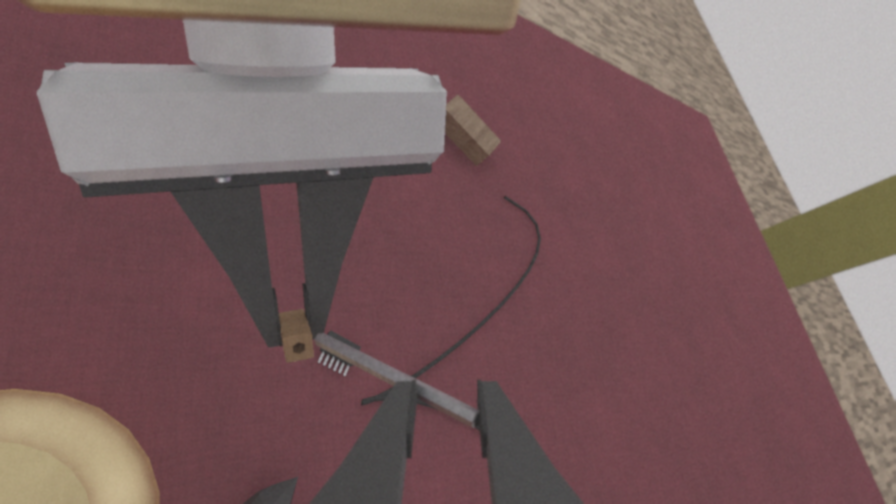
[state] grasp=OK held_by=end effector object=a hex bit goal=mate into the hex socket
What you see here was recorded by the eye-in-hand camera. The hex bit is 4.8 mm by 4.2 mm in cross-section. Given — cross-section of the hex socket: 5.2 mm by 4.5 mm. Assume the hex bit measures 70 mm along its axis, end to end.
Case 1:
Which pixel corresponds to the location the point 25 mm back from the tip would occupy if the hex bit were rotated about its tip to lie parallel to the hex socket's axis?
(332, 375)
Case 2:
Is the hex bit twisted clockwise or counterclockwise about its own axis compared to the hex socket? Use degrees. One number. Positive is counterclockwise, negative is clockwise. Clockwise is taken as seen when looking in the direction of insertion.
11.5
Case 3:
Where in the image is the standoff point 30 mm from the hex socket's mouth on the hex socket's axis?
(310, 392)
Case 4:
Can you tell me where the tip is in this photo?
(319, 338)
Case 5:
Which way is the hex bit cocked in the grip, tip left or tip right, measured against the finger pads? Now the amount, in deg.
50.9° left
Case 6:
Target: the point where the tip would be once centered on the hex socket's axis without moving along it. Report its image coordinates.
(302, 362)
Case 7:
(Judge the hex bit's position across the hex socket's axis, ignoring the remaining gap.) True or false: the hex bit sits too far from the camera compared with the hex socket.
False
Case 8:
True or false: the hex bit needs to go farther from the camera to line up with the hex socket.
True
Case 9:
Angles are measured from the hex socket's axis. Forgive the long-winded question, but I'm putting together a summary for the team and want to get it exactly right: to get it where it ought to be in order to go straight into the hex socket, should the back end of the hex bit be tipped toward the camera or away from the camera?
Toward
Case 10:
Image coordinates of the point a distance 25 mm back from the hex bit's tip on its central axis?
(366, 363)
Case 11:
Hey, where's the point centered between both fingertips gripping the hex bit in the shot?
(446, 390)
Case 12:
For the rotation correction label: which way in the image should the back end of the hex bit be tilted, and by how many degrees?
Left, 27.1°
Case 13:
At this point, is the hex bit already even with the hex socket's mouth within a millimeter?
No
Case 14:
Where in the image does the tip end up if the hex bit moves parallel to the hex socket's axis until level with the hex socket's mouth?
(314, 325)
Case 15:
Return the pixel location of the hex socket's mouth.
(298, 348)
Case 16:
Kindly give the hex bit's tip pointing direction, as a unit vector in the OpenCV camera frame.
[-0.78, -0.21, 0.59]
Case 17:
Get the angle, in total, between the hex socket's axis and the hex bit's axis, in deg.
27.6
